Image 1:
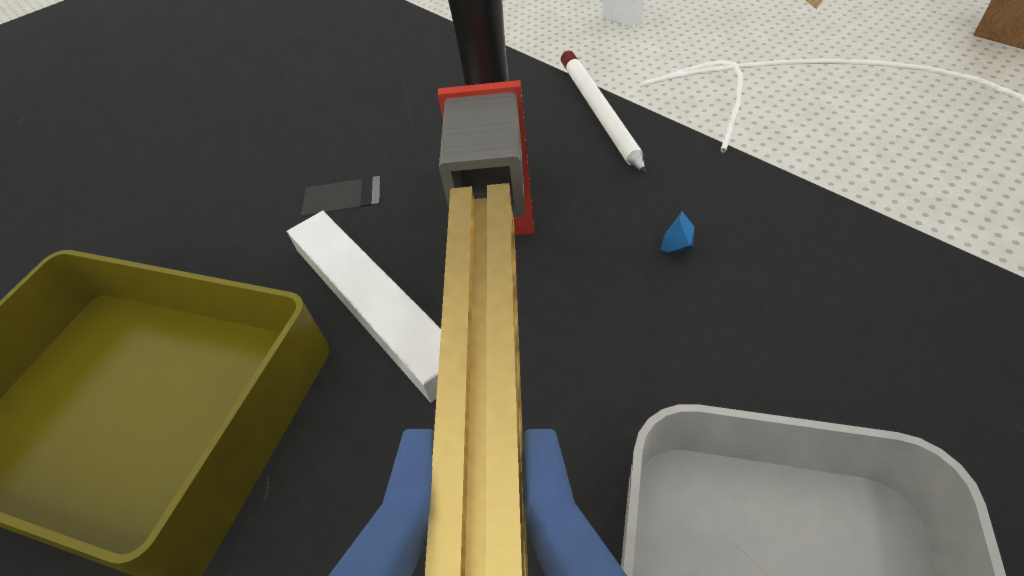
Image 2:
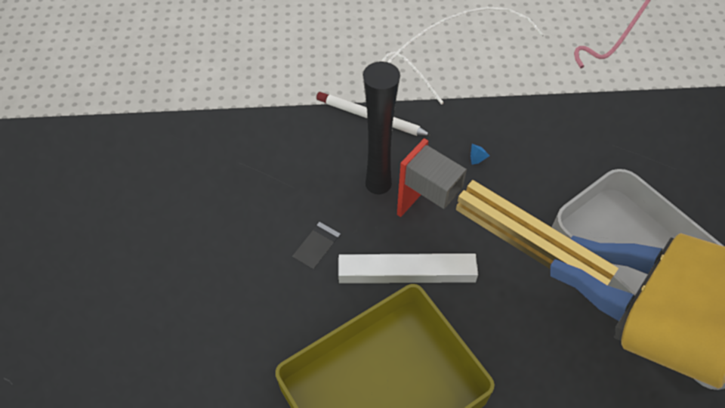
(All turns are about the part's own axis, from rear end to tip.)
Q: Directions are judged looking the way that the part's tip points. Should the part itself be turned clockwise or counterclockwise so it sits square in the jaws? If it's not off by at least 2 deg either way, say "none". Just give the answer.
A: Clockwise
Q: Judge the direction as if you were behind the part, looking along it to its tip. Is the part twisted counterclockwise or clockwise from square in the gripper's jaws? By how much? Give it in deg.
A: Counterclockwise, 8 deg
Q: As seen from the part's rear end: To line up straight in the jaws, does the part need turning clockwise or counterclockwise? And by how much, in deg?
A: Clockwise, 8 deg
